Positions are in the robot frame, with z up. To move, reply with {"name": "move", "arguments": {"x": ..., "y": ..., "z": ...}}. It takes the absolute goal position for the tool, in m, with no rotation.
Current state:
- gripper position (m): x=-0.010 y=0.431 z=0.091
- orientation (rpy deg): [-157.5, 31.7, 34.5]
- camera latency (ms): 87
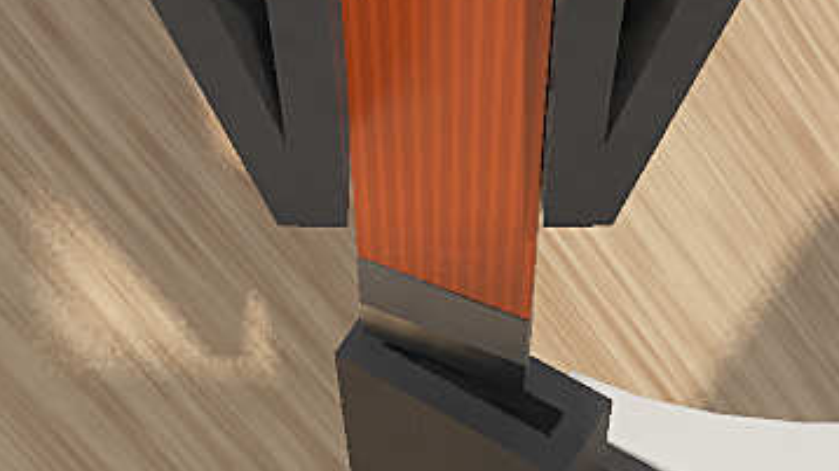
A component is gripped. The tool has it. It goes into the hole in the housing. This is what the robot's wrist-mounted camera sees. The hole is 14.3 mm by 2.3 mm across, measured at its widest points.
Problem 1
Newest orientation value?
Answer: [-157.5, 31.7, 34.5]
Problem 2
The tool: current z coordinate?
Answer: 0.091
